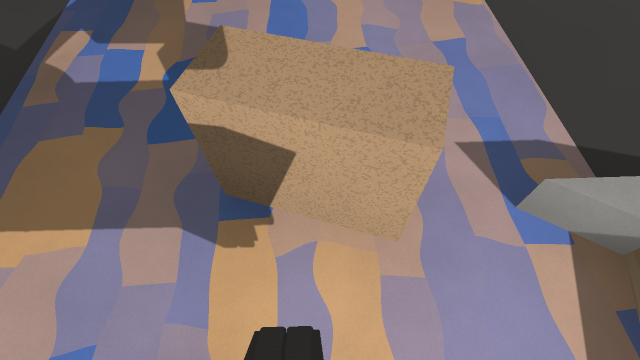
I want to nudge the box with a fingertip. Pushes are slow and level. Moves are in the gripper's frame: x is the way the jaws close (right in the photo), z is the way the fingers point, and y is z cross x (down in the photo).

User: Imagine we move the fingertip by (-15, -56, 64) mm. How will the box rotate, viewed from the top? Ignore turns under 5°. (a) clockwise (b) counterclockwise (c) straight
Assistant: a

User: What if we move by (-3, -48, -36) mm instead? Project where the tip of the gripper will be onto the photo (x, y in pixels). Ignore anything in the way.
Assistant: (206, 248)
